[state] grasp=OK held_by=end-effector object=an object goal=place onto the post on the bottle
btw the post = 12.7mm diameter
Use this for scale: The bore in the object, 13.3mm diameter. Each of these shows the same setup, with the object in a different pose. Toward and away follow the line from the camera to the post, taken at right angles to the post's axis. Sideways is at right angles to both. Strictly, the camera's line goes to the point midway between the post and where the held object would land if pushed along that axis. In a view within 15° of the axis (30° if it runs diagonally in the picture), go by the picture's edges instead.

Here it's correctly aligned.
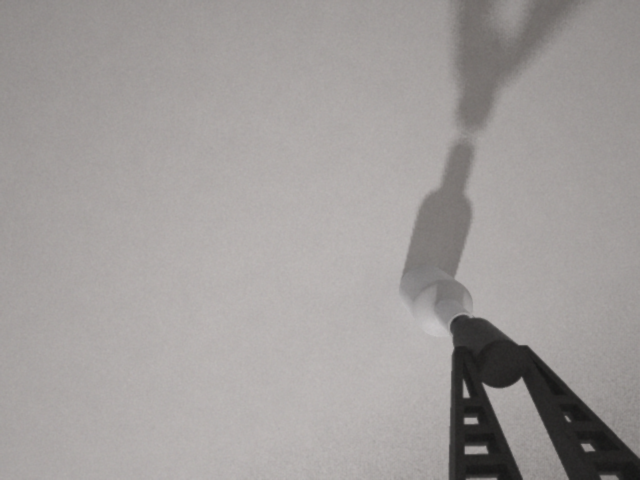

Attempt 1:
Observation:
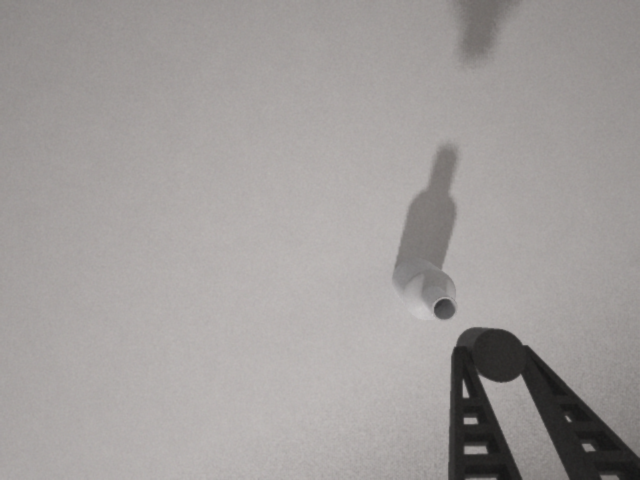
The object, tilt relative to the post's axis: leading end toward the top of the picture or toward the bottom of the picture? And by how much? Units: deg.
down, 20°

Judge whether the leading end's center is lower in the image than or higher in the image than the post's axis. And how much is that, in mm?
lower, 3.1 mm
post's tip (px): (444, 309)
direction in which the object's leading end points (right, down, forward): [0.09, 0.19, 0.98]

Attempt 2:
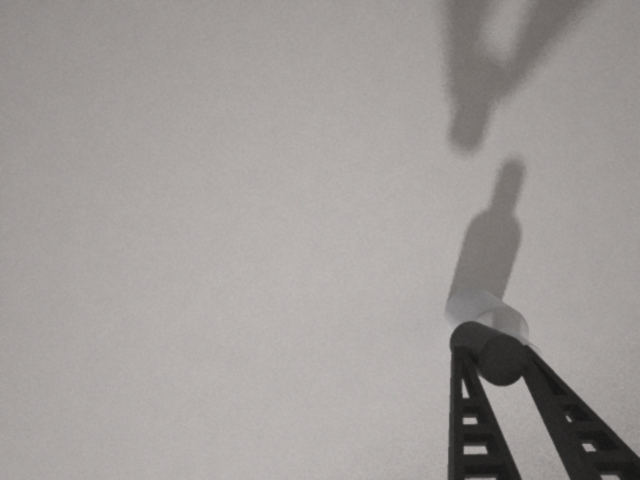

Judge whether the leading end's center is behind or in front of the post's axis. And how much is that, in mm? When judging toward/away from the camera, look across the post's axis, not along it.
in front, 24.0 mm
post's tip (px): (526, 359)
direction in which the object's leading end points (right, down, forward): [-0.12, -0.01, 0.99]

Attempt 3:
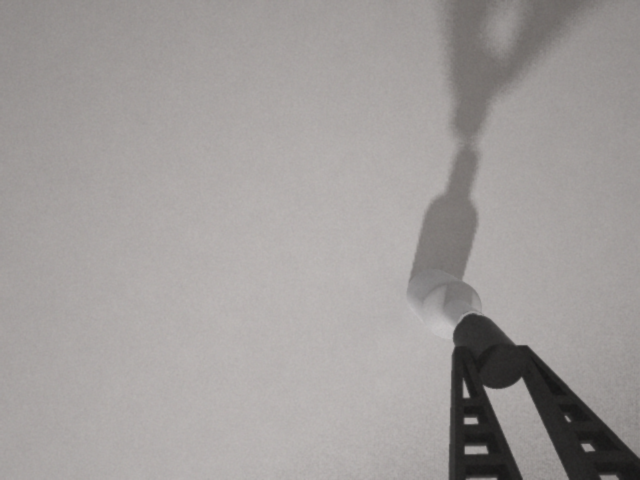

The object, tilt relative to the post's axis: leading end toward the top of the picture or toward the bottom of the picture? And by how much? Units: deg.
up, 9°

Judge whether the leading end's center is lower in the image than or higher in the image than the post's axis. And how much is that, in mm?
higher, 0.2 mm
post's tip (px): (472, 325)
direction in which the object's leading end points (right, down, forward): [-0.01, -0.25, 0.97]

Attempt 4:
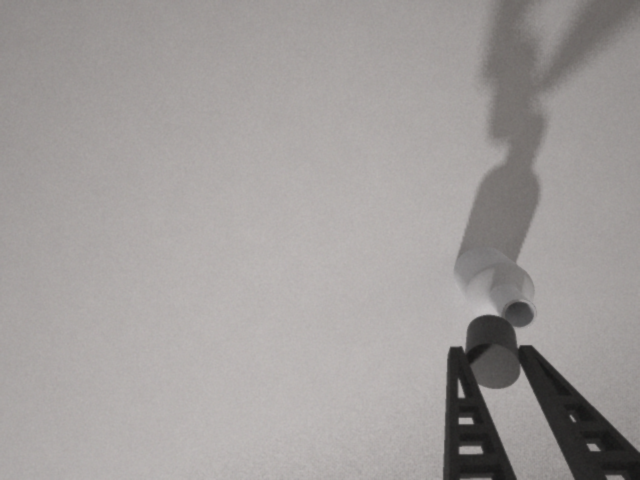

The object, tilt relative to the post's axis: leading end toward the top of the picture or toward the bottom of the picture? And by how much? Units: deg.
up, 5°

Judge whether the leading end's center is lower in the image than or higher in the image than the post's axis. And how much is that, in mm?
lower, 6.8 mm
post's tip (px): (519, 314)
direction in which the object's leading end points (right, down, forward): [0.38, -0.28, 0.88]

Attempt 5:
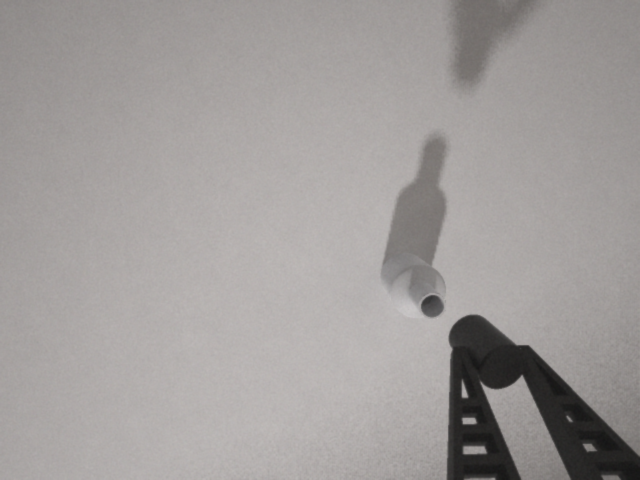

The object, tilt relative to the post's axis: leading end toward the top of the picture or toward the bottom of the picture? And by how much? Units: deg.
up, 8°

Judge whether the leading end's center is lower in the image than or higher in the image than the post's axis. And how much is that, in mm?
lower, 1.9 mm
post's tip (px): (432, 306)
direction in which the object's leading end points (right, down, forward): [-0.16, -0.28, 0.95]

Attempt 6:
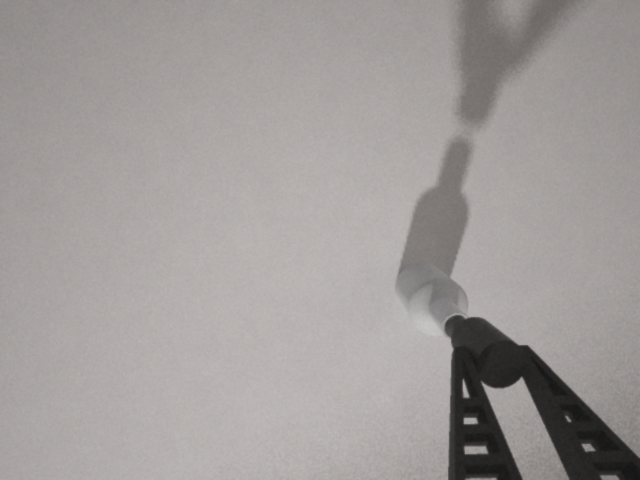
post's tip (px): (456, 327)
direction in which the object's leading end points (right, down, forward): [-0.07, -0.17, 0.98]
